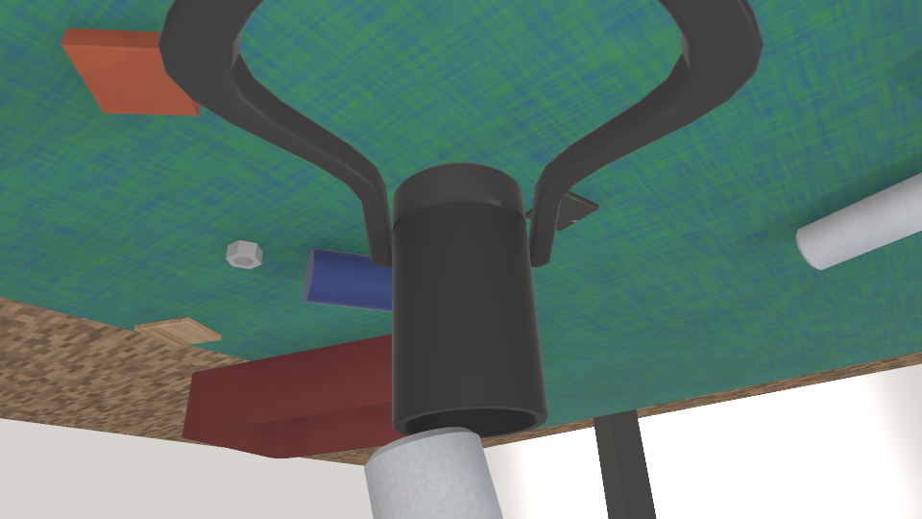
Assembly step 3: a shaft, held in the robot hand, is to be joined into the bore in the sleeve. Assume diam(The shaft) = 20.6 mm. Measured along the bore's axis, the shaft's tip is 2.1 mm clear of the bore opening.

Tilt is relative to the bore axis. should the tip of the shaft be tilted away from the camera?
no
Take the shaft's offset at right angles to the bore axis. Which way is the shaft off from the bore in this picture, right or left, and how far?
Left, 8.6 mm
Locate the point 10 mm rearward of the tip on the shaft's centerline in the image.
(435, 504)
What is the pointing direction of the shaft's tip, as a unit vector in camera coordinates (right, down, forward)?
[-0.27, -0.83, 0.49]
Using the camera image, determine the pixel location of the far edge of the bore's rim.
(468, 437)
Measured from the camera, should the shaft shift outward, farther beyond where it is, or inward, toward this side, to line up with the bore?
Inward
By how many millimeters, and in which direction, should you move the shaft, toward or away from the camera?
5.5 mm toward the camera
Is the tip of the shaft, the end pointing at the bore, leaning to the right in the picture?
No
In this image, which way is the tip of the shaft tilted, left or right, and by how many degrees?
Left, 13 degrees
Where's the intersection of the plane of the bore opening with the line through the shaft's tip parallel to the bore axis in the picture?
(420, 433)
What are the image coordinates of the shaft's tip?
(421, 446)
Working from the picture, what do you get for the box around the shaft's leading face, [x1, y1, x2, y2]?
[370, 427, 469, 463]
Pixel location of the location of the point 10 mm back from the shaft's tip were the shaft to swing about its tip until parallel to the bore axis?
(422, 507)
